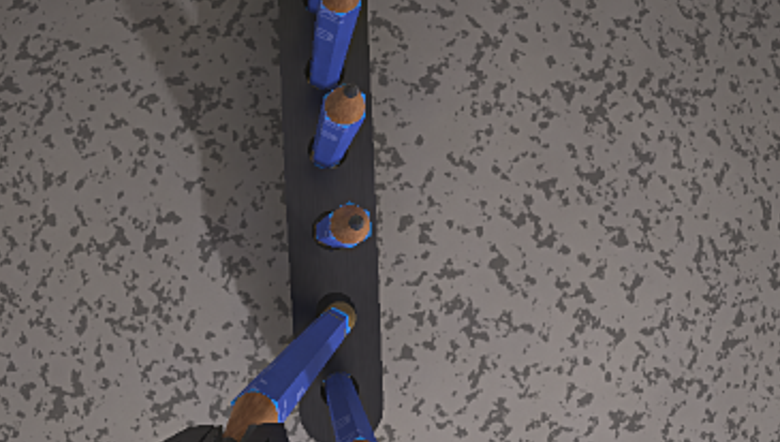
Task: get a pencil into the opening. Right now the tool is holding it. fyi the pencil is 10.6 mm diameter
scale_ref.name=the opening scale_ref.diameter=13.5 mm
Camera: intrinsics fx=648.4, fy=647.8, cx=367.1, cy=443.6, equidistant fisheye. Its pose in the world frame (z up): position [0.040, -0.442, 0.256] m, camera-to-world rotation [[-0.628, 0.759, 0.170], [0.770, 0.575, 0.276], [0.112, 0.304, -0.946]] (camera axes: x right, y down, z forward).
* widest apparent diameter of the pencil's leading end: 25 px
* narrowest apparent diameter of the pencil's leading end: 25 px
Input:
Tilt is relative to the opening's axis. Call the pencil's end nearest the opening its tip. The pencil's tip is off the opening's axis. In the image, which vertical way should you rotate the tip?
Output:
Down
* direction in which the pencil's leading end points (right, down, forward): [0.12, -0.37, 0.92]
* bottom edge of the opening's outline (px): [335, 331]
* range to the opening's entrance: 22.1 cm
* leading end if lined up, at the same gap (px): [336, 312]
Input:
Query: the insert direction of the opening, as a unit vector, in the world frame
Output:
[0.00, 0.00, -1.00]
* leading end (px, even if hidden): [340, 316]
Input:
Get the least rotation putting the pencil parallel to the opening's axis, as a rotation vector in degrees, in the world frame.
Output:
[-8, -12, 0]
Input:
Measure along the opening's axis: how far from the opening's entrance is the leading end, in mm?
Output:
Unclear from nearly end-on: roughly 0 to 13 mm. A look from the side would help.
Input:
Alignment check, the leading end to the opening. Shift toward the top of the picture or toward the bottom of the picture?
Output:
up
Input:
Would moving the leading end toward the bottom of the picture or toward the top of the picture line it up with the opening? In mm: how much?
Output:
up, 1.4 mm
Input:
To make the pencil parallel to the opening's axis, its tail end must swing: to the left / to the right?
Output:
right
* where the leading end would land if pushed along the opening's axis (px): [340, 315]
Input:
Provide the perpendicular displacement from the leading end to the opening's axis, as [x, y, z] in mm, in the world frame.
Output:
[-0.1, -2.0, 0.0]
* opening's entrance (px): [335, 311]
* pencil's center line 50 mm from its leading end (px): [309, 351]
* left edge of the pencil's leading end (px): [328, 316]
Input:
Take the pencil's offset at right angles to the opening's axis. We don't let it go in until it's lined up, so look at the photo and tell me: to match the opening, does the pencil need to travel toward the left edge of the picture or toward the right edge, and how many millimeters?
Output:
Toward the left edge, 1.5 mm
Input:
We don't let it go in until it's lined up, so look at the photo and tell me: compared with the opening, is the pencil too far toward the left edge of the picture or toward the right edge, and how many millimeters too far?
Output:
Toward the right edge, 1.5 mm
